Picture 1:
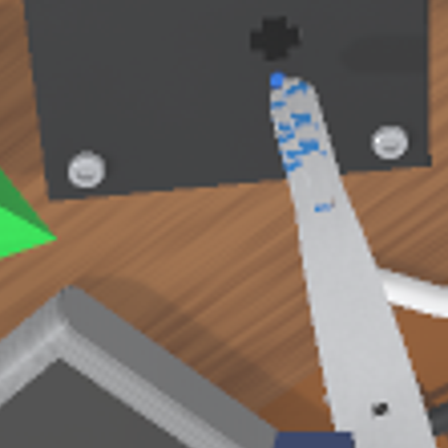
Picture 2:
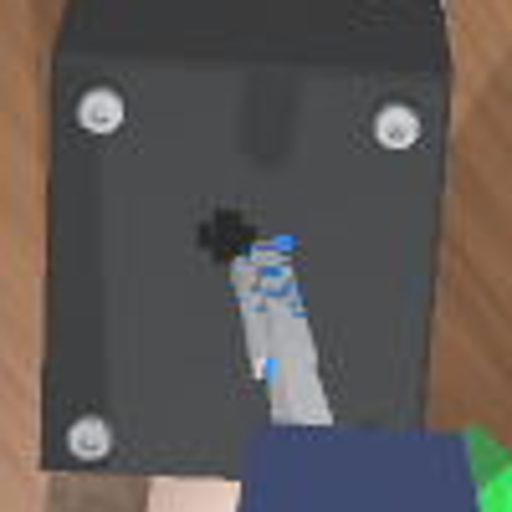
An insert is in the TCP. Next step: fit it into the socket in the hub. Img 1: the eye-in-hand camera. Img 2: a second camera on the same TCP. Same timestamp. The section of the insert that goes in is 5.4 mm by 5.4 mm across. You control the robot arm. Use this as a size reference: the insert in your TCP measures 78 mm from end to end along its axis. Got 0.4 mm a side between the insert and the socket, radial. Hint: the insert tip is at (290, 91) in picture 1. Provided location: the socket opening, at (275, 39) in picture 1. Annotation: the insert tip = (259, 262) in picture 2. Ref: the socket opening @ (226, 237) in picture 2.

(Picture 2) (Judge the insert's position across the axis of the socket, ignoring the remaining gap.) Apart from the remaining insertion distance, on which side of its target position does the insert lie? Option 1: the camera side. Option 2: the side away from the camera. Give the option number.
1
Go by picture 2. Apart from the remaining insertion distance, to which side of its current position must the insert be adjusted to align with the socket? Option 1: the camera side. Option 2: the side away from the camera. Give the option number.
2
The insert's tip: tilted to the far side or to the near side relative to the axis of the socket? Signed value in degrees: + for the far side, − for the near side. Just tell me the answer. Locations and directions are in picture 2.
9
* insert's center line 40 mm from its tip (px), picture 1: (371, 390)
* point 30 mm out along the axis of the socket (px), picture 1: (285, 209)
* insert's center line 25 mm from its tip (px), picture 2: (294, 403)
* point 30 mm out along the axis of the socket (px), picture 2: (210, 446)
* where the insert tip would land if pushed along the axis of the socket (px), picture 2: (260, 226)
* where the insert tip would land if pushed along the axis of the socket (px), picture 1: (288, 61)
